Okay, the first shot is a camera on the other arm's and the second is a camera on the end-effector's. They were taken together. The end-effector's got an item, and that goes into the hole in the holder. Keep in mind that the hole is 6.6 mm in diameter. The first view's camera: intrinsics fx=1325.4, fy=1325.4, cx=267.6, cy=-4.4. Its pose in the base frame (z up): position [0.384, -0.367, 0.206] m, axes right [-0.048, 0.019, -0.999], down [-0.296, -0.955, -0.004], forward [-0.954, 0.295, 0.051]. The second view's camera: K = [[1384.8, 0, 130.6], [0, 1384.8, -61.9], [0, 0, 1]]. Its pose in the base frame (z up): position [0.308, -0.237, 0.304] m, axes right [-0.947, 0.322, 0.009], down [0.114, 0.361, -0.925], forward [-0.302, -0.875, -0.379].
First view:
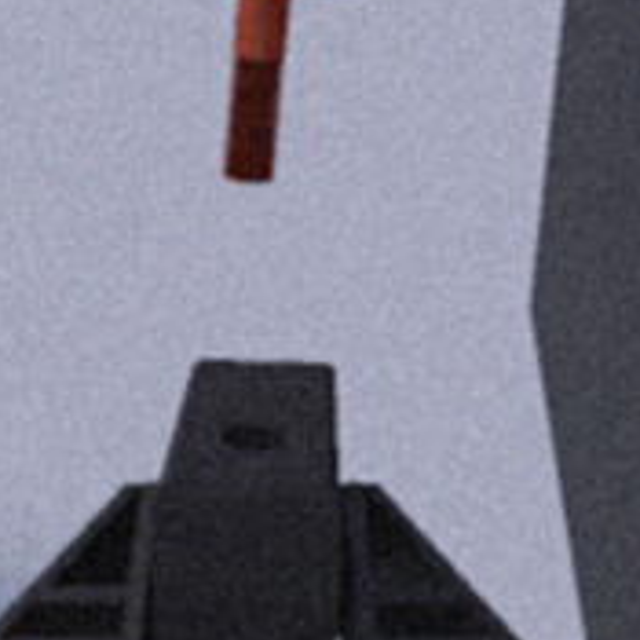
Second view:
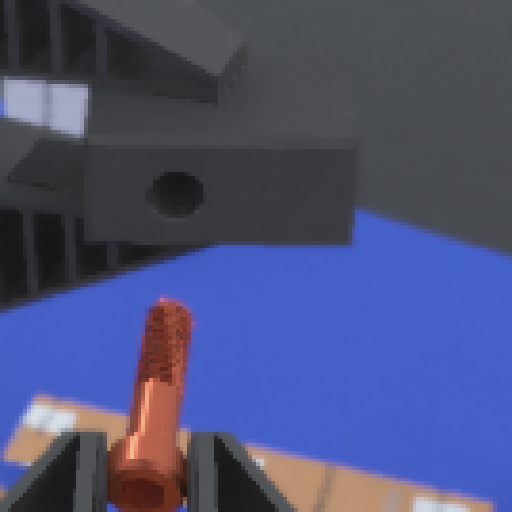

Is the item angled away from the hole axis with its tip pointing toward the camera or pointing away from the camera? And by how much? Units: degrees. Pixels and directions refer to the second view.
toward, 4 degrees
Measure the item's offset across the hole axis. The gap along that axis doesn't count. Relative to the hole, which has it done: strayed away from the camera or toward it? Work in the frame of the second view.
toward
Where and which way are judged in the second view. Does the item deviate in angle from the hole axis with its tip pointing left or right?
right
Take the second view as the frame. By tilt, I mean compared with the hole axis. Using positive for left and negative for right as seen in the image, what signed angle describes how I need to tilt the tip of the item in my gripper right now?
6°
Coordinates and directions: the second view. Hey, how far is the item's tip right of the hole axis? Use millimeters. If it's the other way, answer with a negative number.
-1
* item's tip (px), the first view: (248, 177)
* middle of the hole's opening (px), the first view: (256, 435)
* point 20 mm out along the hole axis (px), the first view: (259, 218)
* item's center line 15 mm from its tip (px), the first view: (262, 13)
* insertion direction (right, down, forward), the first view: [-0.02, 1.00, 0.06]
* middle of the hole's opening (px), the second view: (175, 196)
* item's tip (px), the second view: (169, 317)
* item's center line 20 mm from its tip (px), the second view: (146, 470)
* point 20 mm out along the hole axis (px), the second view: (176, 302)
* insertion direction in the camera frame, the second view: [0.03, -0.39, 0.92]
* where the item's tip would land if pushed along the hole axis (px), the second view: (170, 189)
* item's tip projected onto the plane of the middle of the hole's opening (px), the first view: (244, 437)
